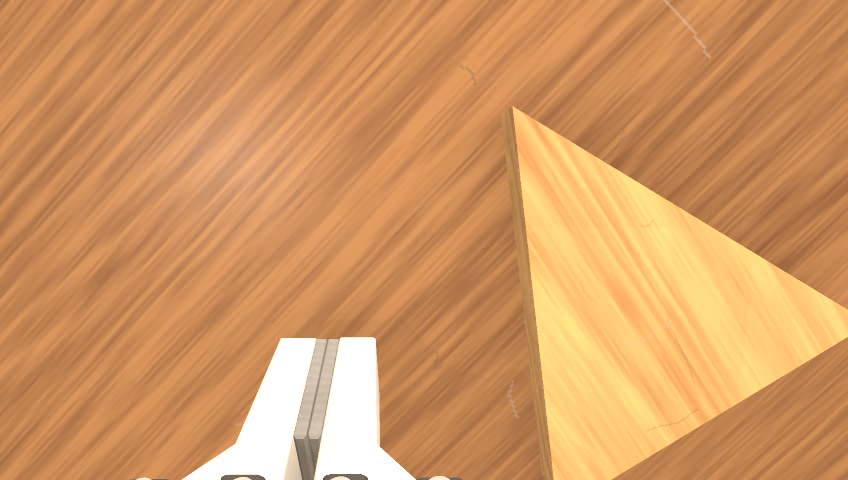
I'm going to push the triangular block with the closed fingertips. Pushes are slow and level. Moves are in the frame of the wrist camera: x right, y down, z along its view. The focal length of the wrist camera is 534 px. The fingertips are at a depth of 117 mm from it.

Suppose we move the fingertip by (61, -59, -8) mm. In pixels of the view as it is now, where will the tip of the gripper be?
(623, 86)

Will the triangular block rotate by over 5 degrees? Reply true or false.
true
